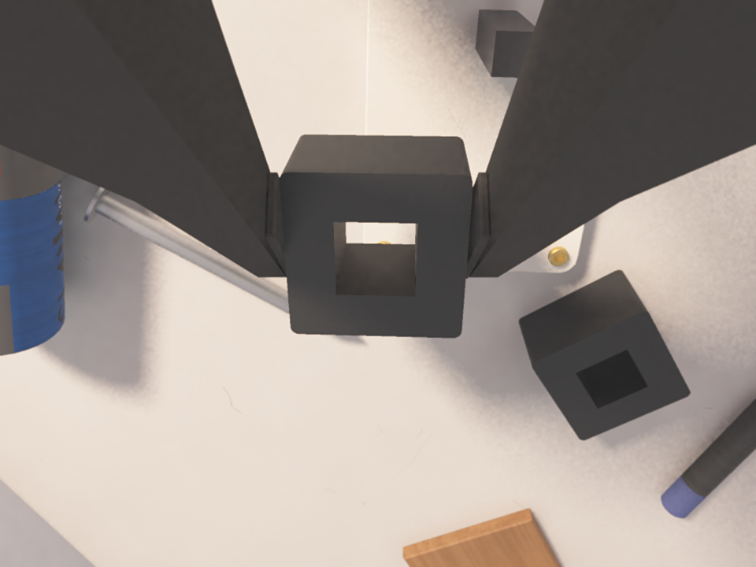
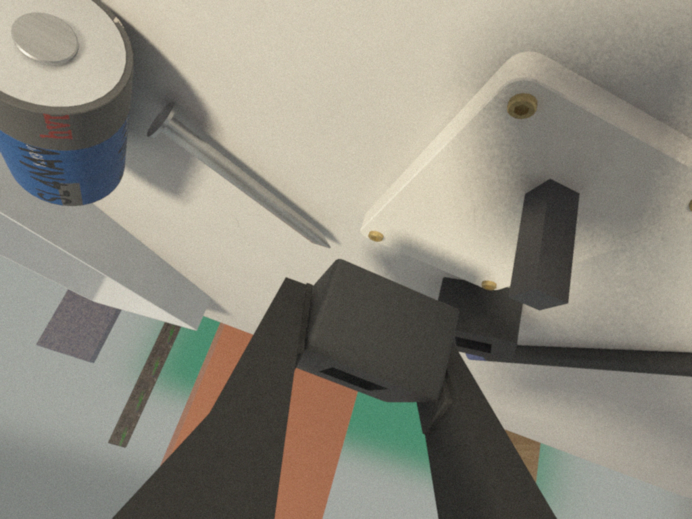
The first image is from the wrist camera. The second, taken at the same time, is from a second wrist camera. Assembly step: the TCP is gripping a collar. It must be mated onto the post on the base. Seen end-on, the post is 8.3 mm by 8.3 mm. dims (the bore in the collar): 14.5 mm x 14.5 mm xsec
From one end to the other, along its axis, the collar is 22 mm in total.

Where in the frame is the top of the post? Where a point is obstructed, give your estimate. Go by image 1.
(515, 54)
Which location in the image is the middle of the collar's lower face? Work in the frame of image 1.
(380, 211)
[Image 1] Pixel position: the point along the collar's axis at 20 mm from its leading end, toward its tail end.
(376, 255)
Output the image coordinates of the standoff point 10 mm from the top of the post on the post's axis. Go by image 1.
(525, 66)
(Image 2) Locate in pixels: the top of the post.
(537, 300)
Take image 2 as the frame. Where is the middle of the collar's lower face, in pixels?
(376, 299)
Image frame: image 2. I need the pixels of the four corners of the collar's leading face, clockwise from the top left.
(337, 256), (462, 310), (405, 331), (308, 290)
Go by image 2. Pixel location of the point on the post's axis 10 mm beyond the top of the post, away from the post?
(531, 345)
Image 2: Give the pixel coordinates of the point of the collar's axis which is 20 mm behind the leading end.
(354, 372)
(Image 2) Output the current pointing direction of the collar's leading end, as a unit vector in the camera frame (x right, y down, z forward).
[0.31, -0.87, 0.39]
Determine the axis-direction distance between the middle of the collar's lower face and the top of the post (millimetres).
2.5 mm
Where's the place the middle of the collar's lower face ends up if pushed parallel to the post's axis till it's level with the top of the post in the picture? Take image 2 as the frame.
(379, 291)
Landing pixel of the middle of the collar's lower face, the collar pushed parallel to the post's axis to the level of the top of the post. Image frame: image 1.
(380, 207)
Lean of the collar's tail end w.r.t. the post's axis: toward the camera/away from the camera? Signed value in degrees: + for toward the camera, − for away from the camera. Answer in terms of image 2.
1
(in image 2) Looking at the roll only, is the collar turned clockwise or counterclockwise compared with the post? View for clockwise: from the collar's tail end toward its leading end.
counterclockwise
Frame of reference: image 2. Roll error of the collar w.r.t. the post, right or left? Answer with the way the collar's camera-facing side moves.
left
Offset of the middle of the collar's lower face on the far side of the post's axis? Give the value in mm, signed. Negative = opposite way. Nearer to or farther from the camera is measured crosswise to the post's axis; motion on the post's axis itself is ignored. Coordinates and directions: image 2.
17.0
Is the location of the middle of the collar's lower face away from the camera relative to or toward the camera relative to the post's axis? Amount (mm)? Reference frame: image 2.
away, 17.0 mm
